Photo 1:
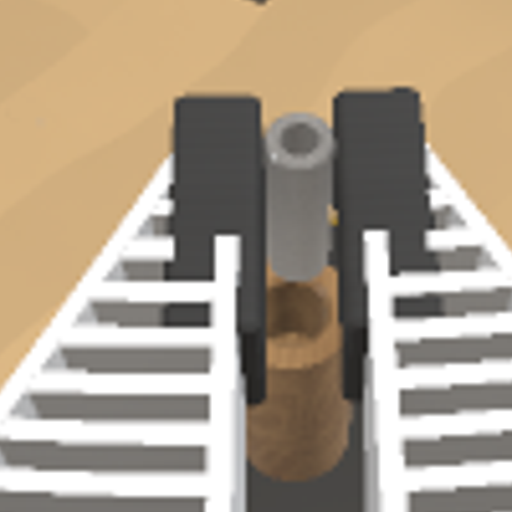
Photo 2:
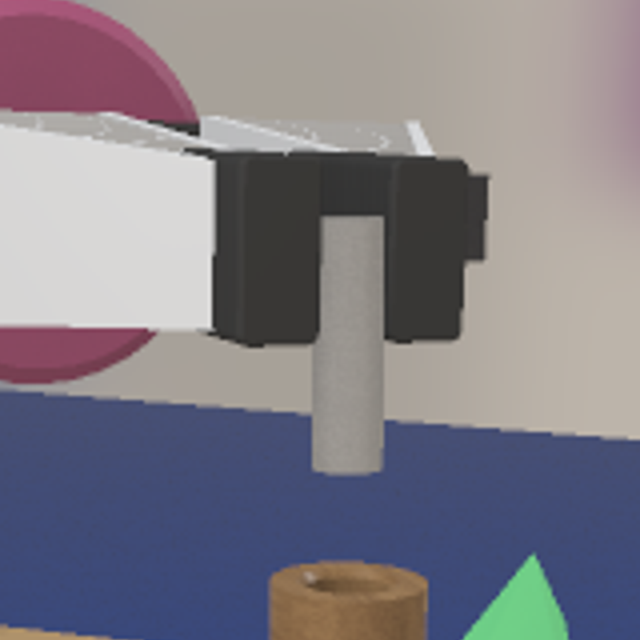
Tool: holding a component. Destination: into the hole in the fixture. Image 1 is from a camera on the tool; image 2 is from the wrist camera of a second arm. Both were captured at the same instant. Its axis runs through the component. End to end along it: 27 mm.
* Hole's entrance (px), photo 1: (290, 310)
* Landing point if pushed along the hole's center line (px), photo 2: (343, 584)
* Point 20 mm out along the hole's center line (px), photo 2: (354, 403)
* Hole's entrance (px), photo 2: (349, 581)
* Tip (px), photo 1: (298, 255)
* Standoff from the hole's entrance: 13.1 mm
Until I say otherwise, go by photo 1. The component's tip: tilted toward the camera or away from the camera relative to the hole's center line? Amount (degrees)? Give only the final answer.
1 degree away
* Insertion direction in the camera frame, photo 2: [-0.03, 0.96, 0.28]
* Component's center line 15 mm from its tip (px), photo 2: (347, 329)
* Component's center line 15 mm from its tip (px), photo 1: (298, 194)
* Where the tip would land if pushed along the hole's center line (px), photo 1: (299, 302)
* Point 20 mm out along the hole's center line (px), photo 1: (287, 236)
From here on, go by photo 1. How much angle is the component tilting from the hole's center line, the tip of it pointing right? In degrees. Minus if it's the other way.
-1
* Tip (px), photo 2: (347, 467)
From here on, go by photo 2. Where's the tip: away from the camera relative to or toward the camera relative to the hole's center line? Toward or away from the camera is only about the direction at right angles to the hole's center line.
Toward
